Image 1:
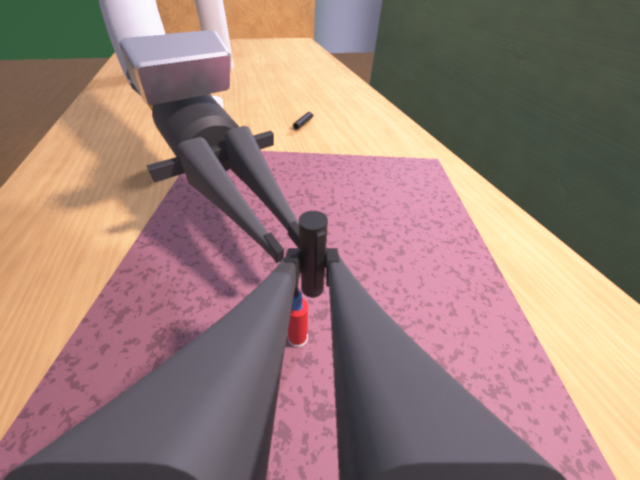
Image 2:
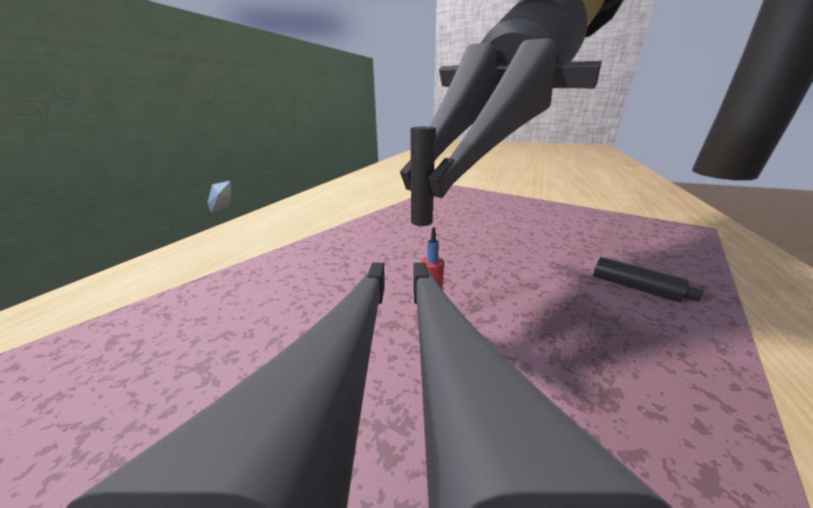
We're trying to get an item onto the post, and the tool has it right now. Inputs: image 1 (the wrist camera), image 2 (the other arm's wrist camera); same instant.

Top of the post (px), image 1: [296, 286]
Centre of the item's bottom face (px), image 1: [312, 288]
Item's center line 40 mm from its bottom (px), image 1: [313, 232]
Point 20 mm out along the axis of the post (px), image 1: [295, 262]
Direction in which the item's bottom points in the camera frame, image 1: [-0.02, 0.72, 0.70]
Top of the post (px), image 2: [433, 228]
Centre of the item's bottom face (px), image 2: [421, 222]
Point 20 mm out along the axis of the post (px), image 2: [434, 189]
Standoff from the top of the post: 0.0008 m
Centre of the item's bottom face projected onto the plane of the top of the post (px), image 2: [421, 223]
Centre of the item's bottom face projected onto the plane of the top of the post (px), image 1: [312, 289]
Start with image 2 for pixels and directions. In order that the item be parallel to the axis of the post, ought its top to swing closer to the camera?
No
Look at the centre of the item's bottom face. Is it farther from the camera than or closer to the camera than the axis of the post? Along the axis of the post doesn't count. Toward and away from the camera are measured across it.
Farther
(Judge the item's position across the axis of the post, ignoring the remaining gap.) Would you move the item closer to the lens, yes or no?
Yes
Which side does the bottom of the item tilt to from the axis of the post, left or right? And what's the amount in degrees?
0°
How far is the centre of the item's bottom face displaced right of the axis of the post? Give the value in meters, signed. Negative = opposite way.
-0.0063
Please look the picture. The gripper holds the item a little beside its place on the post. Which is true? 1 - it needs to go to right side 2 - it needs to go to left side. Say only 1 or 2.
1
